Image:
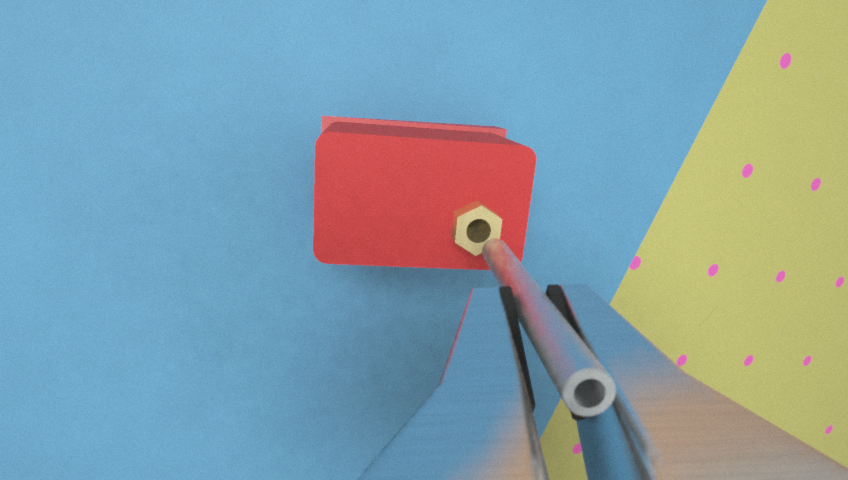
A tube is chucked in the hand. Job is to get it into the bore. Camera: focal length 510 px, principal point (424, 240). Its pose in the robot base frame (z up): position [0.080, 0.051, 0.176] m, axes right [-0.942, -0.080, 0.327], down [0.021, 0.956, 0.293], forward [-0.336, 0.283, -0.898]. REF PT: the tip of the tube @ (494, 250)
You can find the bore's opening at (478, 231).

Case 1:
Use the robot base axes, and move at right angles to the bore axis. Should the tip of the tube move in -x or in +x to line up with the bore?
+x
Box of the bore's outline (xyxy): [466, 218, 490, 242]
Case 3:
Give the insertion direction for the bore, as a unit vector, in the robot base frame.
[-0.22, 0.00, -0.97]
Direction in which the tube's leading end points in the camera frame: [-0.03, -0.23, 0.97]
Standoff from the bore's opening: 11.6 mm
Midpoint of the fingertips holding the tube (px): (527, 293)
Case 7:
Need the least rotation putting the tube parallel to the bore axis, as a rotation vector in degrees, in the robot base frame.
[-3, -5, 1]
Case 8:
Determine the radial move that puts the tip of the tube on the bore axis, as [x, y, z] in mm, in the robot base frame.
[1.8, -1.7, -0.4]
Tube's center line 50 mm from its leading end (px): (548, 331)
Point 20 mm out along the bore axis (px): (496, 254)
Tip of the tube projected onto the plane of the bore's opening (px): (484, 237)
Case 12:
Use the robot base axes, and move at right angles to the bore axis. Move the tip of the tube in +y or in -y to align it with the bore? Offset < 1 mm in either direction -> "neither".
-y
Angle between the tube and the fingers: 33°
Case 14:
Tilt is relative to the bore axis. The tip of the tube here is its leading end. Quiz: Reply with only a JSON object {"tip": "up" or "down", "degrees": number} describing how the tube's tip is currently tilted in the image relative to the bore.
{"tip": "down", "degrees": 4}
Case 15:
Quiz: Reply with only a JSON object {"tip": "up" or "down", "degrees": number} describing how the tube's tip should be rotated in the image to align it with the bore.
{"tip": "up", "degrees": 4}
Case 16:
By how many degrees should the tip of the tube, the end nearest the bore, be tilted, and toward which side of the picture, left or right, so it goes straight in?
5° to the left
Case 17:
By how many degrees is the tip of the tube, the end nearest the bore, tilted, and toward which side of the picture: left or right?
5° to the right
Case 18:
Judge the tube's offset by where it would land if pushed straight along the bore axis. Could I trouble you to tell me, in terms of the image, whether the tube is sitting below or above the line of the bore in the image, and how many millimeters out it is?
Below, 1.8 mm
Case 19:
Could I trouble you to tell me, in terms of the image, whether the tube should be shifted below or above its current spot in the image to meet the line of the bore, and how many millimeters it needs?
Above, 1.8 mm
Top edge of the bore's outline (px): (479, 218)
